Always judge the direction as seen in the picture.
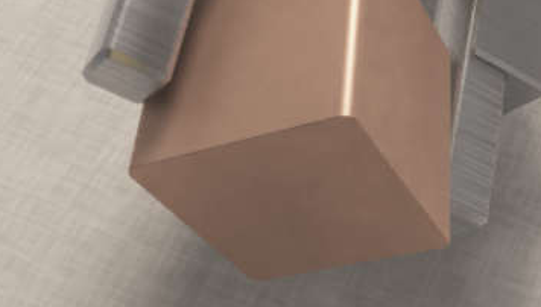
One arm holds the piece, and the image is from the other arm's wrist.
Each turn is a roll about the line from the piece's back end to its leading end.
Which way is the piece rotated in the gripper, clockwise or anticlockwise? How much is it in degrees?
30 degrees clockwise

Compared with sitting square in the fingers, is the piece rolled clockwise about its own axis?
yes
